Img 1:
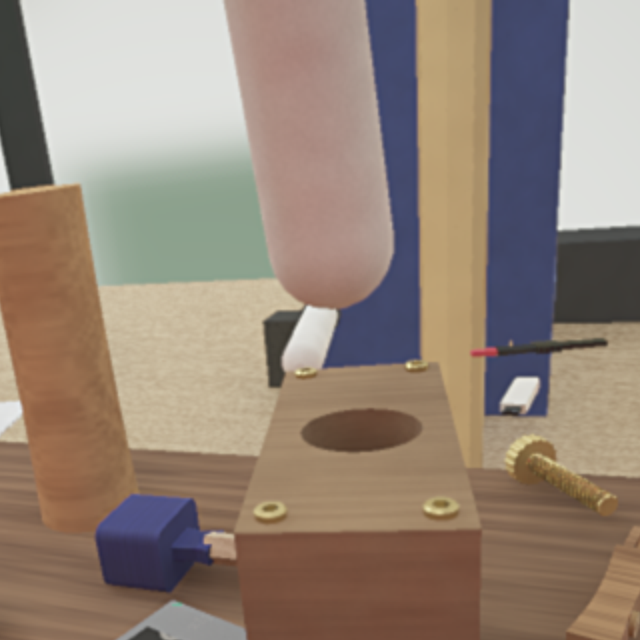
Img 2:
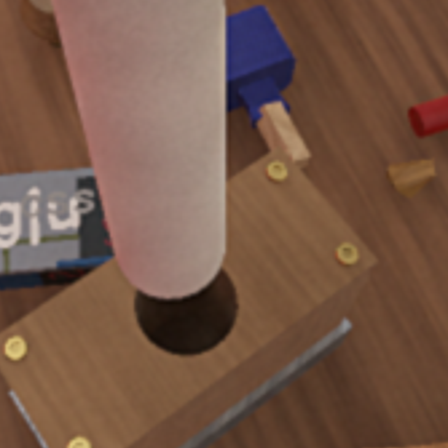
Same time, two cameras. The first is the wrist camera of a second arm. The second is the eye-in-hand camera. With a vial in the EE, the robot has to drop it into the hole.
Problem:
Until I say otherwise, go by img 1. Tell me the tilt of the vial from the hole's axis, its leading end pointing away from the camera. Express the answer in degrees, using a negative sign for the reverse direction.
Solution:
-1

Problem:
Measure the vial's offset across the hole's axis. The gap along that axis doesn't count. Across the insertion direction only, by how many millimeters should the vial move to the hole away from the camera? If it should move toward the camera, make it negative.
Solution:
+1.6 mm

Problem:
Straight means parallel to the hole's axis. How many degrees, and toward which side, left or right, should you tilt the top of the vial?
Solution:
5 degrees, right

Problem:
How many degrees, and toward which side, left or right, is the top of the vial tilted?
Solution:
5 degrees, left

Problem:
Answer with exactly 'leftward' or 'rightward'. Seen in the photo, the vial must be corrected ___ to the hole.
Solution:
rightward
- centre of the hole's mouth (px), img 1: (360, 429)
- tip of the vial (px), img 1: (339, 306)
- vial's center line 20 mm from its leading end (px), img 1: (323, 198)
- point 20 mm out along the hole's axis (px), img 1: (356, 334)
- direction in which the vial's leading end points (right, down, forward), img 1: [0.21, 0.91, 0.36]
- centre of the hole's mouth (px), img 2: (186, 303)
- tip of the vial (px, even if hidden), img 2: (172, 263)
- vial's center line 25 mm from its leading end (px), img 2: (166, 211)
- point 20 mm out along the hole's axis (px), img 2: (186, 277)
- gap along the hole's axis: 0.0261 m
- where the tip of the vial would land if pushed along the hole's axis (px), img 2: (173, 298)
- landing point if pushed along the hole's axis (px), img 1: (346, 432)

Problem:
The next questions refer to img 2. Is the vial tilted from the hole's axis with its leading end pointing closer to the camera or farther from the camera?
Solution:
closer

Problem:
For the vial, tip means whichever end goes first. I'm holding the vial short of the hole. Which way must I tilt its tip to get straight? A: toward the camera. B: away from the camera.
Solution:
B
